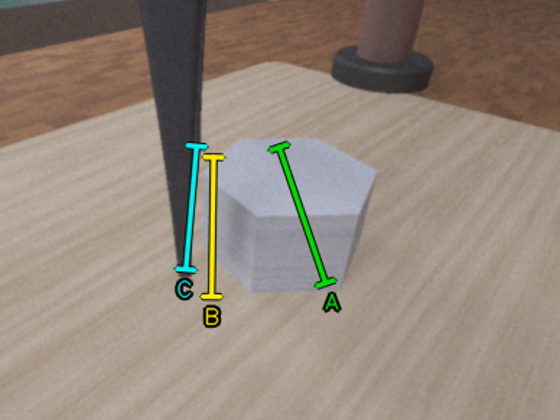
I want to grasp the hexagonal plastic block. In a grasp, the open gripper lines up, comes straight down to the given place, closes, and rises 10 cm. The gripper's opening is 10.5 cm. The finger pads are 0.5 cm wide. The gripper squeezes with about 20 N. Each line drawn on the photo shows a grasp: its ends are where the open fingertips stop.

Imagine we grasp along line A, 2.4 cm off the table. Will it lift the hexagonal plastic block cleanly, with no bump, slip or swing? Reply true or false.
true
